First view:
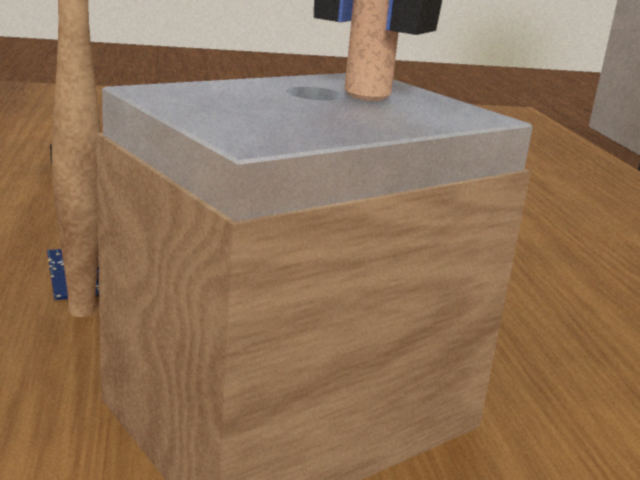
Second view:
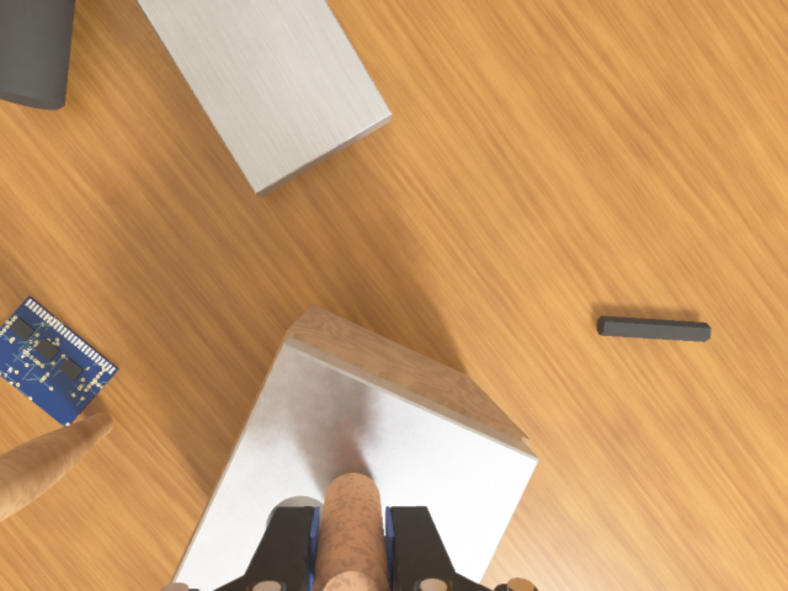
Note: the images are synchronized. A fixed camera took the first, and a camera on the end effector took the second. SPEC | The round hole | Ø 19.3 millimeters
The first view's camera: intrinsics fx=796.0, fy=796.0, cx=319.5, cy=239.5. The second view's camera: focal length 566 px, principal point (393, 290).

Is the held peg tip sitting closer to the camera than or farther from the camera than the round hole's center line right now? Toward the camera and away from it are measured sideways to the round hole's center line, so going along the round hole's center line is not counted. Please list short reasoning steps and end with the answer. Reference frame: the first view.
The first view: leading end at (367, 96), round hole at (315, 93)
The second view: leading end at (352, 497), round hole at (300, 529)
Let g be the gap along the axis, d the offset away from the first view's camera, and s the offset to the right in the first view
s ≈ 17.0 mm
In the first view it looks 0.4 mm out along the axis: 0.98 g + 0.21 d - 0.01 s = 0.4
In the second view it looks -10.5 mm out along the axis: 0.44 g - 0.71 d - 0.55 s = -10.5
Solving: g = 0.2 mm, d = 1.7 mm
Answer: Farther

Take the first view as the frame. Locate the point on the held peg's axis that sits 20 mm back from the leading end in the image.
(374, 35)

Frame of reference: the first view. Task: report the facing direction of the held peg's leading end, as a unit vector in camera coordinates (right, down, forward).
[-0.09, 0.92, 0.39]

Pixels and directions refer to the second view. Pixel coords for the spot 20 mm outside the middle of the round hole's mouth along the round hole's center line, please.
(291, 568)

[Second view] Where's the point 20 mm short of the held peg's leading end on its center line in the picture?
(352, 531)

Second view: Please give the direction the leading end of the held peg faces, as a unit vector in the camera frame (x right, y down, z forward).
[-0.06, -0.05, 1.00]

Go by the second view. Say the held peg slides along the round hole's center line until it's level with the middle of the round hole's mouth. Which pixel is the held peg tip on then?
(352, 497)

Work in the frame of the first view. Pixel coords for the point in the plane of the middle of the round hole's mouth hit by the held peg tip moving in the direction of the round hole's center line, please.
(367, 97)

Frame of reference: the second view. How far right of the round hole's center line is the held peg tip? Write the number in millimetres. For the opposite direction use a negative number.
13.5
